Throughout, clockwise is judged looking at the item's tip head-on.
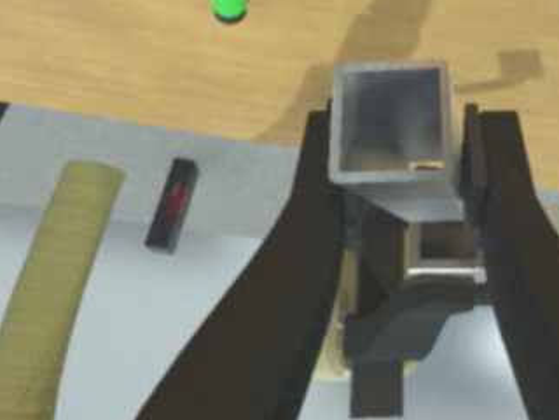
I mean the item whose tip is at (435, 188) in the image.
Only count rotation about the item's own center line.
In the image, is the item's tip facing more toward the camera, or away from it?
Away
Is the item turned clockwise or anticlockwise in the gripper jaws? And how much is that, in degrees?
1 degree clockwise
